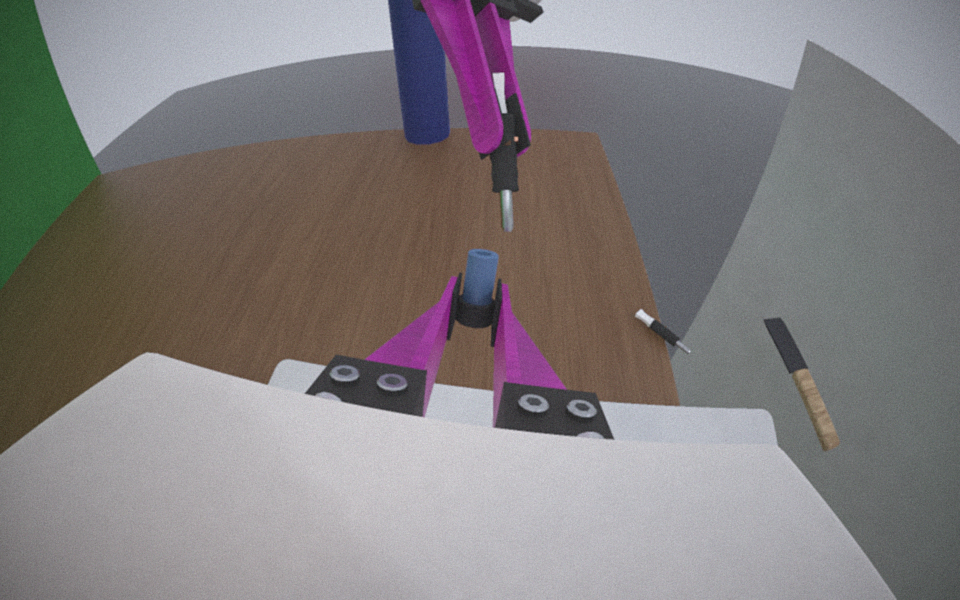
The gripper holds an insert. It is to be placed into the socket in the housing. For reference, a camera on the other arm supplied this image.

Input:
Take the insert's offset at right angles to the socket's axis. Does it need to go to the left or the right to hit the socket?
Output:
left
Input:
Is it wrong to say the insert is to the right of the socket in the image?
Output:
No
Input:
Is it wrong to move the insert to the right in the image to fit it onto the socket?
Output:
Yes
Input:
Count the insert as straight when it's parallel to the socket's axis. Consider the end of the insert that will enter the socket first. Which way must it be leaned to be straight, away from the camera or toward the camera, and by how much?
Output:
Away from the camera, 14°
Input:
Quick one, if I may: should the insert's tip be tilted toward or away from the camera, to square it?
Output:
Away
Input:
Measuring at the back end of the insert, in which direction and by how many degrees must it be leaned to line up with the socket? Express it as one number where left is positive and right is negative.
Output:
-11°
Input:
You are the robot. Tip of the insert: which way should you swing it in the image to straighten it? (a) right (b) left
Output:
b
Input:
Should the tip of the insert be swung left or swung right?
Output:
It should be swung left.
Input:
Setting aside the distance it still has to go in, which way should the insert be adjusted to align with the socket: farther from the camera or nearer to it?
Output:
Nearer
